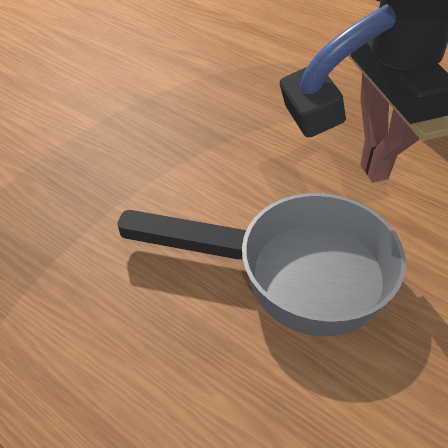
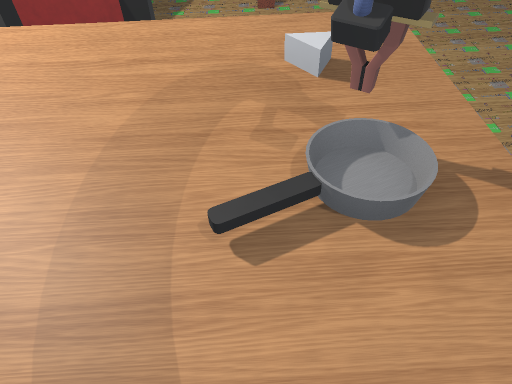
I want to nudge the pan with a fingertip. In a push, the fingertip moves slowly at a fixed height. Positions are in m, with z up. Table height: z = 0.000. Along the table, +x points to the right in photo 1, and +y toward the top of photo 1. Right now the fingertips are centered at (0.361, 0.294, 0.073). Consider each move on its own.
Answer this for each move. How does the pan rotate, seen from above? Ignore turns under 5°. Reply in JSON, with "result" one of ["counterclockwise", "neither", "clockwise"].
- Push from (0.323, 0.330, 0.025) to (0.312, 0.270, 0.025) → {"result": "neither"}
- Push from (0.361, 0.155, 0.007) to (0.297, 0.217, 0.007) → {"result": "clockwise"}
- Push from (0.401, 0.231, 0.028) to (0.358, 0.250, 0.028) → {"result": "counterclockwise"}
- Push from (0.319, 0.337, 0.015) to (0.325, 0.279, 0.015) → {"result": "clockwise"}
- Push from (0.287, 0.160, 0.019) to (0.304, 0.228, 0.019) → {"result": "neither"}
